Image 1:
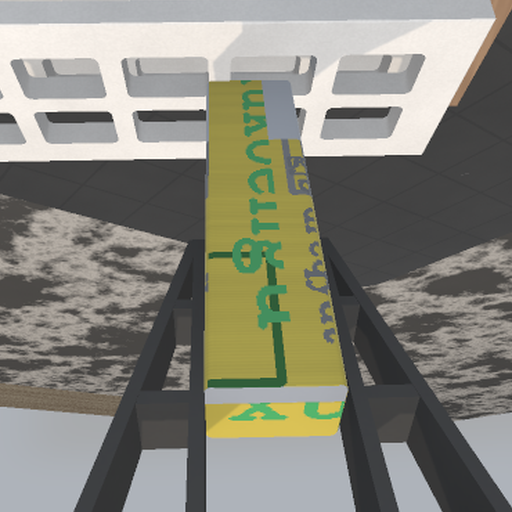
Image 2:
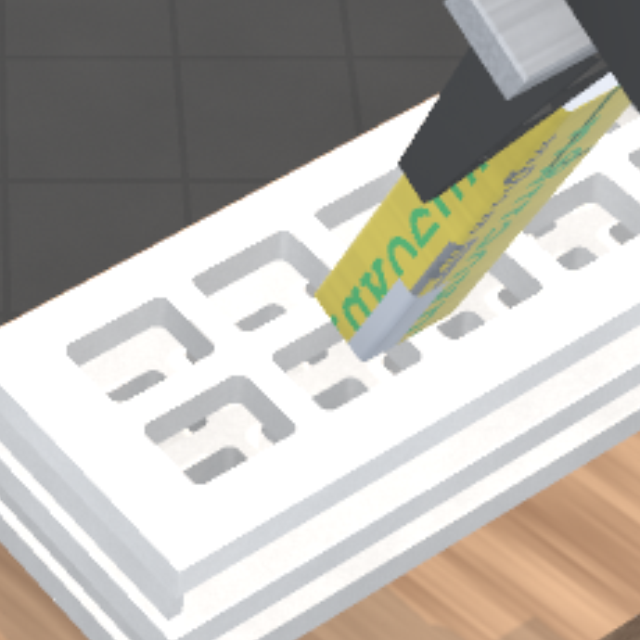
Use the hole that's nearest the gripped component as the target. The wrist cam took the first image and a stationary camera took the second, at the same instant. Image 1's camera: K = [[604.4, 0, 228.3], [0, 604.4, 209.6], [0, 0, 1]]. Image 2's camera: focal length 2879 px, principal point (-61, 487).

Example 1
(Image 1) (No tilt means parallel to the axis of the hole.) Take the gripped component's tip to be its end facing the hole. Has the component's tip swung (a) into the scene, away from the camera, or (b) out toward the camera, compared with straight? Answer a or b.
a
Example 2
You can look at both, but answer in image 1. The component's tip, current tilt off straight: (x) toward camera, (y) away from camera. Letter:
y
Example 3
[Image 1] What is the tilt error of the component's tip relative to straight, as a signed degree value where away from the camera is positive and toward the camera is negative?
+20°
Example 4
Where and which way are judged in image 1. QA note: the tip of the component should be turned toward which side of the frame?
Right
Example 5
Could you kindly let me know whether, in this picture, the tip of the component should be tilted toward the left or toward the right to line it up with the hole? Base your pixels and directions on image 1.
The tip should be tilted toward the right.
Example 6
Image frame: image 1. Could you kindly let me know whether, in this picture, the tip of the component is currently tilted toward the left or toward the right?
The tip is tilted toward the left.
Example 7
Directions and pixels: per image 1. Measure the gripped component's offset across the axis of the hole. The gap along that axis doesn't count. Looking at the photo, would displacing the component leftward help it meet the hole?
No
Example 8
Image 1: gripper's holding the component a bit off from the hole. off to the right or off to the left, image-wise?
to the left
